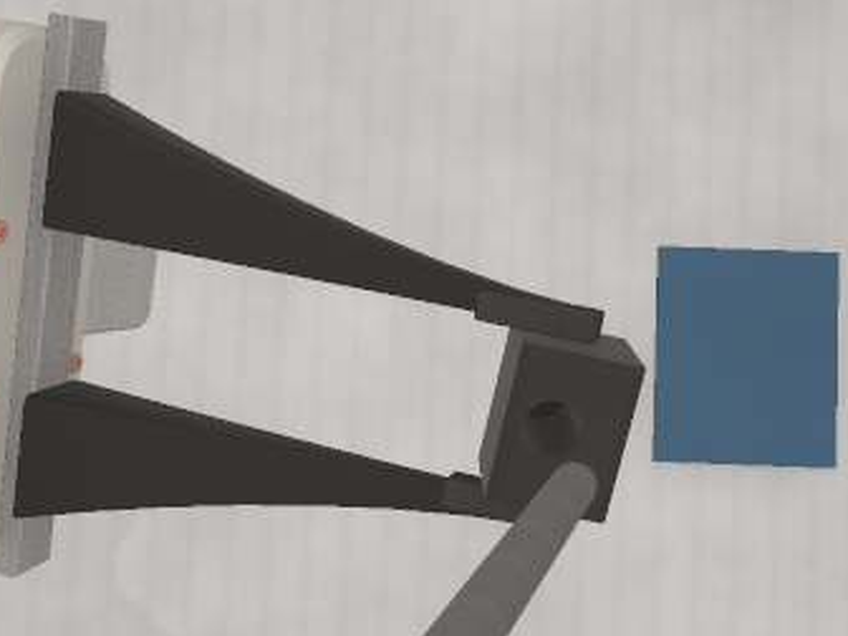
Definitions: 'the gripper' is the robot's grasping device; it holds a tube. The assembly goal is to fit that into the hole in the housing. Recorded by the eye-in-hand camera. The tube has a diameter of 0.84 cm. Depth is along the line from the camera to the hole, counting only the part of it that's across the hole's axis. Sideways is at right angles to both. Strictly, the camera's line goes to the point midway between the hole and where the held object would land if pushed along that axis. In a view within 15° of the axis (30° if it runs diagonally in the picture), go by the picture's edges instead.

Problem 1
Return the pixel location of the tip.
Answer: (573, 485)
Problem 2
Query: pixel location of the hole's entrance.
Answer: (552, 429)
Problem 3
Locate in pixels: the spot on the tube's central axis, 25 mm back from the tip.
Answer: (550, 518)
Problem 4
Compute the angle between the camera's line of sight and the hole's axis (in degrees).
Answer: 16.0
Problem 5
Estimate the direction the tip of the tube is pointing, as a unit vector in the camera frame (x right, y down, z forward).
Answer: [0.26, -0.17, 0.95]
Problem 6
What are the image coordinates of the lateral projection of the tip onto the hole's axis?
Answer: (563, 460)
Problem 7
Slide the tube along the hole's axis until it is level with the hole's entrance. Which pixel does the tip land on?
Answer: (562, 452)
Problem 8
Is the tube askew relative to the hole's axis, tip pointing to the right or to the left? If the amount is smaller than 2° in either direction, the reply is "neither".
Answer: Right
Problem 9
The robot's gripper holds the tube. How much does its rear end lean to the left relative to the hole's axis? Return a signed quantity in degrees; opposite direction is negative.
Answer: +12.6
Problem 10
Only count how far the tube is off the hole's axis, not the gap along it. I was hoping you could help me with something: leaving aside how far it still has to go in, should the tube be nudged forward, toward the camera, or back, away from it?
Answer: forward
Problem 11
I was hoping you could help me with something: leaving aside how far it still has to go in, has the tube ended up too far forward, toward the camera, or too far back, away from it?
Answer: back
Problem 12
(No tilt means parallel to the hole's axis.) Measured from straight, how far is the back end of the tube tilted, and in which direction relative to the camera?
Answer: 9.4°, toward the camera
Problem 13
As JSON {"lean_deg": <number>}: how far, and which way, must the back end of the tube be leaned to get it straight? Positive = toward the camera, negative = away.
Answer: {"lean_deg": -9.4}
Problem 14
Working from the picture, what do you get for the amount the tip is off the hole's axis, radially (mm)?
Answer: 5.1
